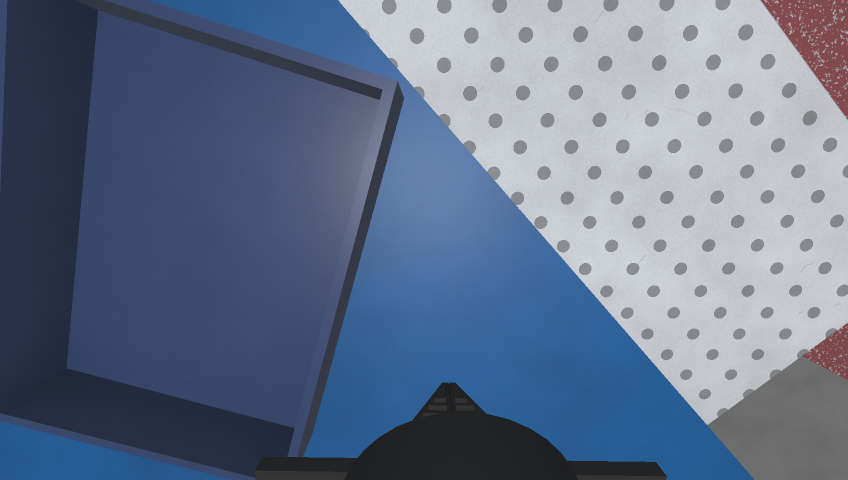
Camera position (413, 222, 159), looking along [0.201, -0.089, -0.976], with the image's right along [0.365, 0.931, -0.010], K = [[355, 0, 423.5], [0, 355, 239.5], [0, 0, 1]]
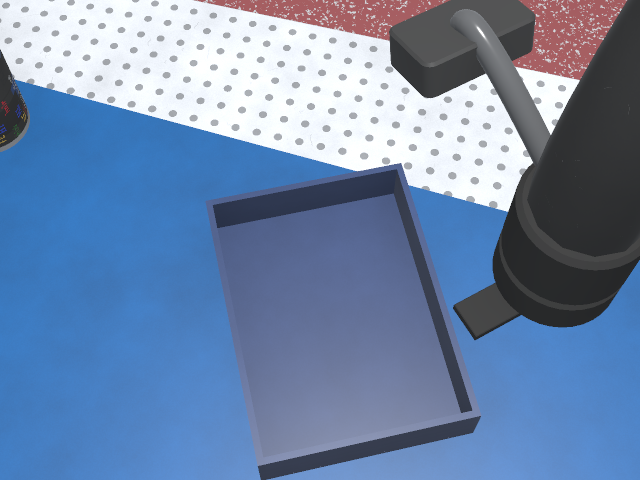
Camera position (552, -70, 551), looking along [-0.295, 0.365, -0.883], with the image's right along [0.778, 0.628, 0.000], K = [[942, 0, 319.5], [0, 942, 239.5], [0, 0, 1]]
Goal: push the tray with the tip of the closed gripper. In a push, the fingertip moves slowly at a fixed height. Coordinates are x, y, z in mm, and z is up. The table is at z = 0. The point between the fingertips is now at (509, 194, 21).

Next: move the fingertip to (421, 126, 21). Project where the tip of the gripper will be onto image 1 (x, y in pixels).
(217, 267)

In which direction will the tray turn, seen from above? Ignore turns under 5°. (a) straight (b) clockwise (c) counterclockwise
a

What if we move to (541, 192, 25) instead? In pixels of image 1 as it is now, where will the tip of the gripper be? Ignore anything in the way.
(469, 459)

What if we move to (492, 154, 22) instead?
(349, 391)
